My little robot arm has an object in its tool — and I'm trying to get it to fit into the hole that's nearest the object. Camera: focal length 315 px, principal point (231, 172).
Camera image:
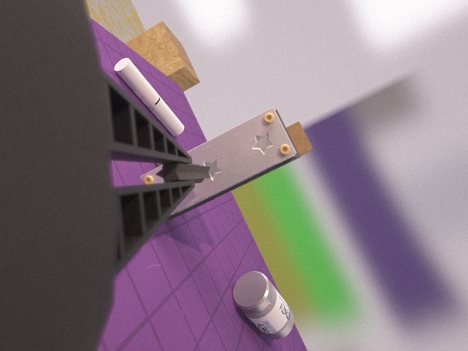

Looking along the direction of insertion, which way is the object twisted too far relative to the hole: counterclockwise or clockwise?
clockwise
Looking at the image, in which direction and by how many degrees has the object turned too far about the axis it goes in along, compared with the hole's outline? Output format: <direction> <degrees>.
clockwise 19.7
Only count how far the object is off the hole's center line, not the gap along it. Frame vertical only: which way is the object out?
Toward the bottom
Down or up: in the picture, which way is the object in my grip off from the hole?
down
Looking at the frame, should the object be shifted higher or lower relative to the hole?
Higher
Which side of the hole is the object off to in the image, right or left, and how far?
Left, 2.7 mm
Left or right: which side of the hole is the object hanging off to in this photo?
left
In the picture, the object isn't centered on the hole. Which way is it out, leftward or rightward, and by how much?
Leftward, 2.7 mm
